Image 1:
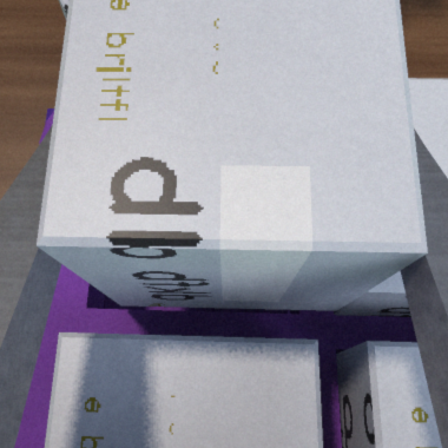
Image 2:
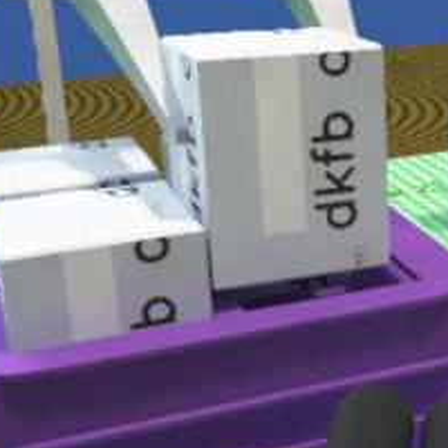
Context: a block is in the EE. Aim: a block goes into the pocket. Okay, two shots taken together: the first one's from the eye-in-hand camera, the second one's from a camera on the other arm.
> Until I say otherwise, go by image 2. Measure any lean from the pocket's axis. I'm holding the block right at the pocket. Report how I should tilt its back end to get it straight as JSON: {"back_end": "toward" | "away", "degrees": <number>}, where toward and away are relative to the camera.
{"back_end": "toward", "degrees": 2.8}
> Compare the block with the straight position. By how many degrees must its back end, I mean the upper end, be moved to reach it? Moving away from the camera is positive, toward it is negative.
-2.8°
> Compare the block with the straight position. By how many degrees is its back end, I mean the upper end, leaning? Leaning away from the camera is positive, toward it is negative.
+2.8°
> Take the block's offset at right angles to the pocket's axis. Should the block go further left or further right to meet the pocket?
right
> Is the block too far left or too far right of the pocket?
left
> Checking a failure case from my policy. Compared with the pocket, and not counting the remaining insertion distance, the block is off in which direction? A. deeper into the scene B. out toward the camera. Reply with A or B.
B
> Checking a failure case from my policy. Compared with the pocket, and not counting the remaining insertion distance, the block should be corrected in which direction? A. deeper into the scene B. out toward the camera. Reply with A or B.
A
